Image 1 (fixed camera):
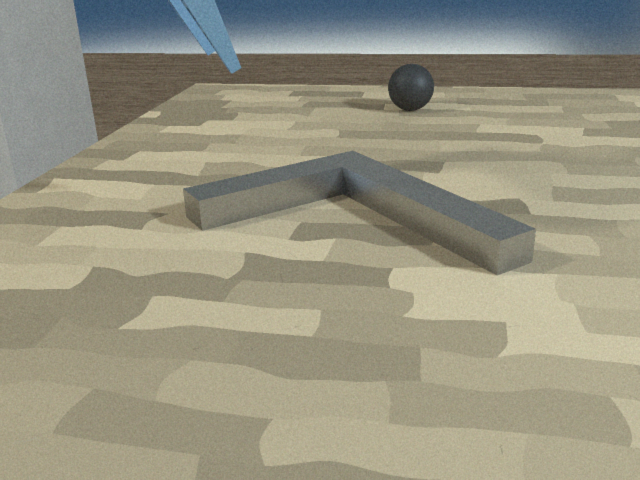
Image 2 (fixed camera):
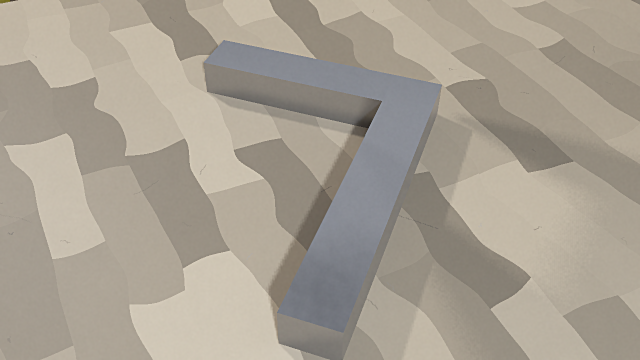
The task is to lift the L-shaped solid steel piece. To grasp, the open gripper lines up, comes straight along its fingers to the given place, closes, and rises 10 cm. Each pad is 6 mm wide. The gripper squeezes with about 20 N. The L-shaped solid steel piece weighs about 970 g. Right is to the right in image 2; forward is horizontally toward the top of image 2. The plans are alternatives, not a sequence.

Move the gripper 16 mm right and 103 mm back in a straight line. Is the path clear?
Yes.

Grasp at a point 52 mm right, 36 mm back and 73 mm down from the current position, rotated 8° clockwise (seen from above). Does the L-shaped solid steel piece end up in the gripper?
No.
